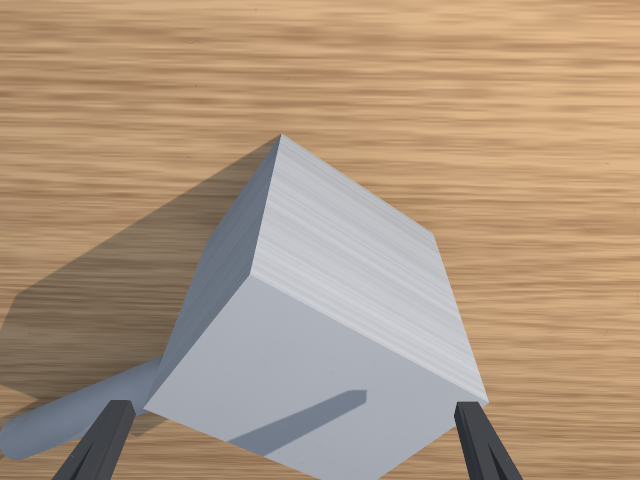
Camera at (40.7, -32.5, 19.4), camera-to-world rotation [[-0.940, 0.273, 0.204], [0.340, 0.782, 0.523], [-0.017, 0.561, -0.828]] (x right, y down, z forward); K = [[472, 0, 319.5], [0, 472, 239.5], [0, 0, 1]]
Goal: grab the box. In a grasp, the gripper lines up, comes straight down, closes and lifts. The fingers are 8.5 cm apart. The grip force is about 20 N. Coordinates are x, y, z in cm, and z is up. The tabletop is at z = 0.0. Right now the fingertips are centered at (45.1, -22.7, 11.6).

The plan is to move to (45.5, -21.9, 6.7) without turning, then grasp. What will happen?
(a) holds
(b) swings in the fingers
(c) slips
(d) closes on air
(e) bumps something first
e
